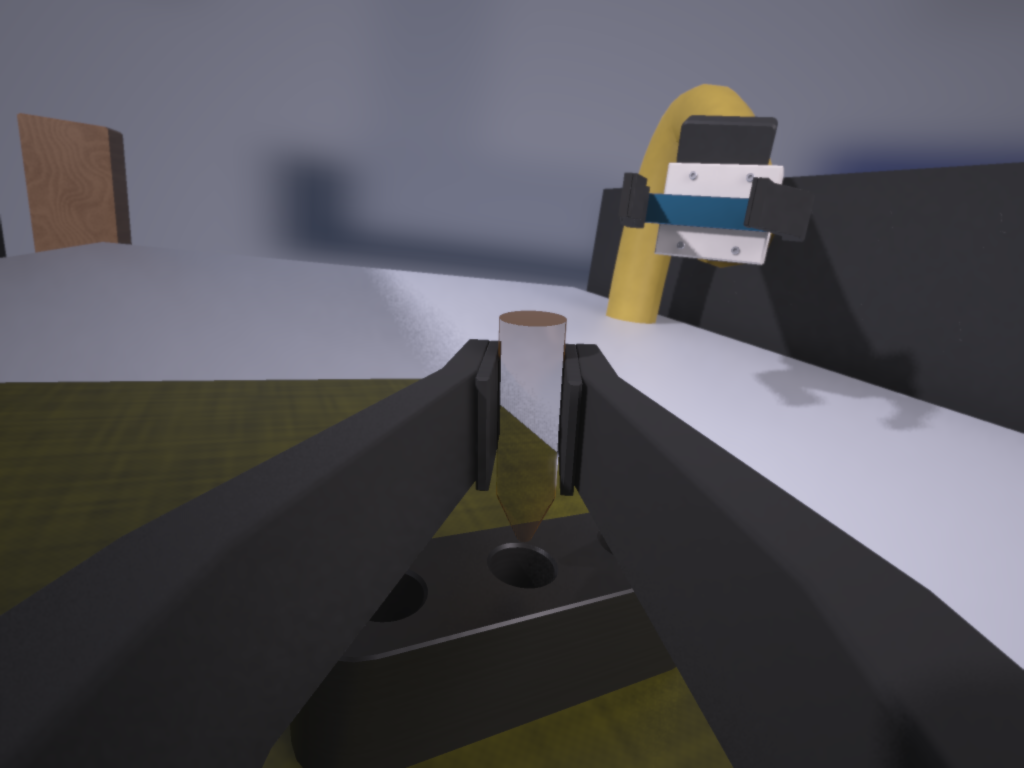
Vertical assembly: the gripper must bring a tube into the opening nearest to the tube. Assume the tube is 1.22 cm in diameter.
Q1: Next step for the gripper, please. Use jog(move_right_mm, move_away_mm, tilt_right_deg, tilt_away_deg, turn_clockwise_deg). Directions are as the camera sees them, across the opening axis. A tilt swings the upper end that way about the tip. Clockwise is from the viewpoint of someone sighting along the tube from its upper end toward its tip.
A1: jog(0.6, 2.4, 5, 5, 0)
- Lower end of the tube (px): (524, 537)
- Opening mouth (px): (522, 564)
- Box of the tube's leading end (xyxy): [516, 533, 531, 542]
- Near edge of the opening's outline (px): (519, 585)
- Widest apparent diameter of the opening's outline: 65 px
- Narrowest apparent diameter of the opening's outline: 40 px
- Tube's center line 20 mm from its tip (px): (527, 453)
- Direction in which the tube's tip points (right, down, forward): [-0.02, 0.94, 0.35]
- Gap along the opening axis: 0.0082 m
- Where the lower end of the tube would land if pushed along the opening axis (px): (518, 570)
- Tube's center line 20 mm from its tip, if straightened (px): (537, 451)
